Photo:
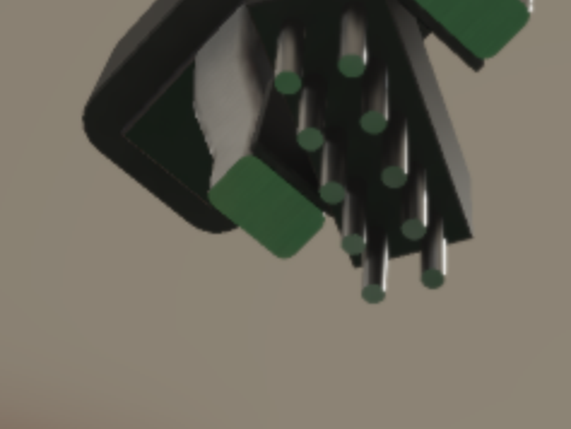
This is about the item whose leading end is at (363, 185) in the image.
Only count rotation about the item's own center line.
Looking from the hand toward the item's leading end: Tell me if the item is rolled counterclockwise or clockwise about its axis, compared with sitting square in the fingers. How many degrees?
Counterclockwise, 30 deg
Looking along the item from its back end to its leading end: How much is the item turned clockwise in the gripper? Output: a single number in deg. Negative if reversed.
-30
